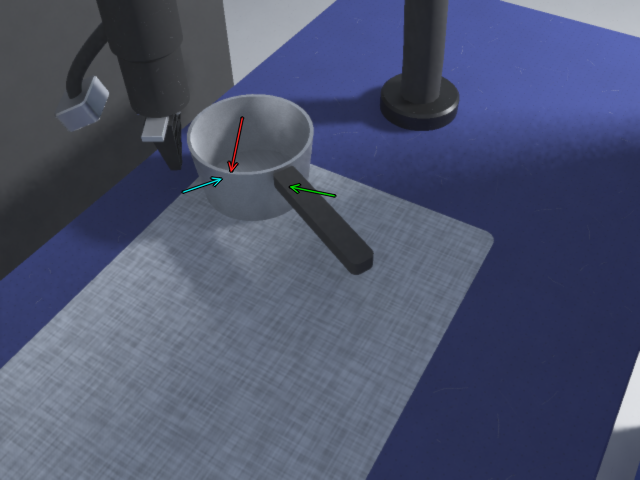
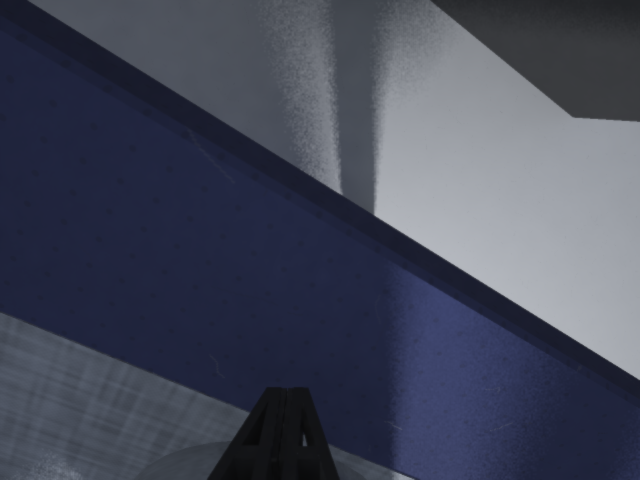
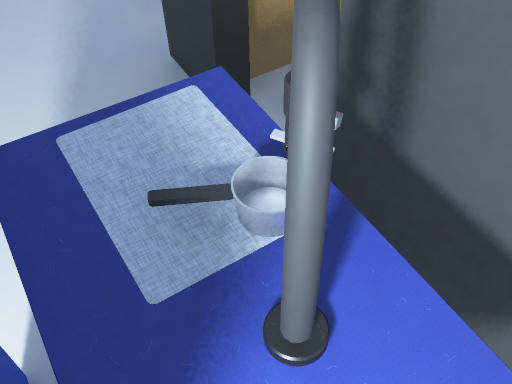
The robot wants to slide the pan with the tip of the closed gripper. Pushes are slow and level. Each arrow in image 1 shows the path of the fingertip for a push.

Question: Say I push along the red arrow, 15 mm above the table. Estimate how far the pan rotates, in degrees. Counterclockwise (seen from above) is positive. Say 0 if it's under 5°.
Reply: 25
